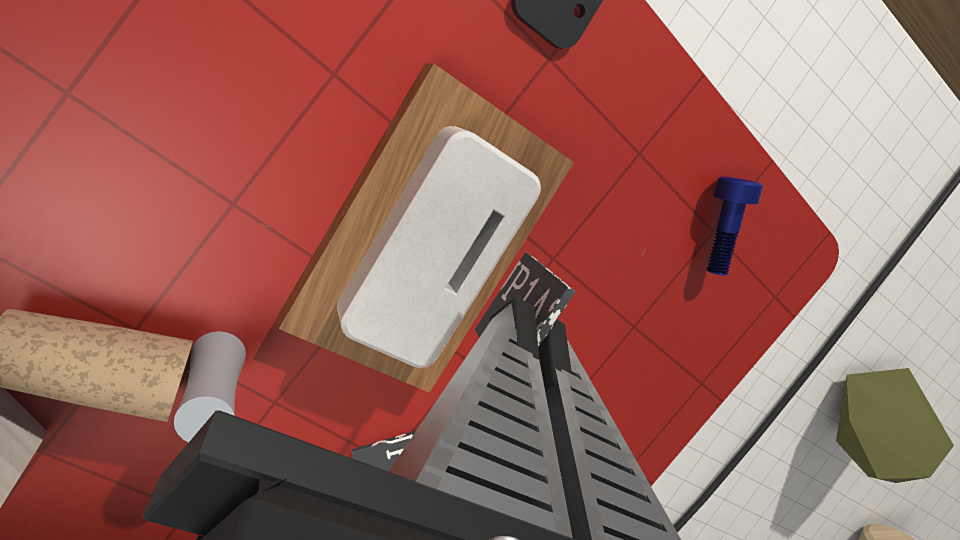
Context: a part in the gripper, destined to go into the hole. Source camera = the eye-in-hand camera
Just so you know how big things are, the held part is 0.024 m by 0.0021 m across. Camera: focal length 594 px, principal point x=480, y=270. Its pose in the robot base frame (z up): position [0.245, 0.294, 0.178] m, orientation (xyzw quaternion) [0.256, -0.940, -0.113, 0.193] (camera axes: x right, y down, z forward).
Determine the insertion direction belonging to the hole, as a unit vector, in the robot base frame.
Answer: [0.00, 0.00, -1.00]
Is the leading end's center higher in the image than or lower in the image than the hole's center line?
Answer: lower
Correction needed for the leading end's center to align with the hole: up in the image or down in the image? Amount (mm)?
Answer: 5.5 mm up
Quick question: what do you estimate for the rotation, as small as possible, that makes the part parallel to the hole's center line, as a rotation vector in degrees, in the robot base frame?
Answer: [0, -7, 0]
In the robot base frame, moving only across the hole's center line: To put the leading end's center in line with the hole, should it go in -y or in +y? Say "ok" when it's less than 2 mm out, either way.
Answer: -y
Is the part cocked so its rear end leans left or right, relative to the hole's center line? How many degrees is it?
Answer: 6° left
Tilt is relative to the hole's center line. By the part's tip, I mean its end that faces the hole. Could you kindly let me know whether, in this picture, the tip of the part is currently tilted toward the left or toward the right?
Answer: The tip is tilted toward the right.
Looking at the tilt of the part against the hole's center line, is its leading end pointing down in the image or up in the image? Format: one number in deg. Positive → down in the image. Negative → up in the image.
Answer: 4
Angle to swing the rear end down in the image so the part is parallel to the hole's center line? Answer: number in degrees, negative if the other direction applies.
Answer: 4
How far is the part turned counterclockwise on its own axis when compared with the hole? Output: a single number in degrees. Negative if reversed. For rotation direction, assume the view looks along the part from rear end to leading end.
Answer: -1
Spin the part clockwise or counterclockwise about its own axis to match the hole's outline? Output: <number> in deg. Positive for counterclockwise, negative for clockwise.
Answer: 1
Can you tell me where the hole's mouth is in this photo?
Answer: x=475, y=252
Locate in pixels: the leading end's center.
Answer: x=502, y=292
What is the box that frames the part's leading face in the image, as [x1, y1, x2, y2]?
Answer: [474, 251, 531, 332]
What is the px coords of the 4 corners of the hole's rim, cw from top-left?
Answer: x=493, y=210, x=504, y=217, x=456, y=294, x=445, y=288
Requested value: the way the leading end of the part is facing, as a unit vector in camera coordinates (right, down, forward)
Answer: [-0.20, -0.26, 0.95]
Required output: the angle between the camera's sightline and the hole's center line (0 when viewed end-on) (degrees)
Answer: 24
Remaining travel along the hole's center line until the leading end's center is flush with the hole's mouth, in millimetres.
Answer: 18.0 mm
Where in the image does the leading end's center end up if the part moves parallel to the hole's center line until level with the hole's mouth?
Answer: x=481, y=270
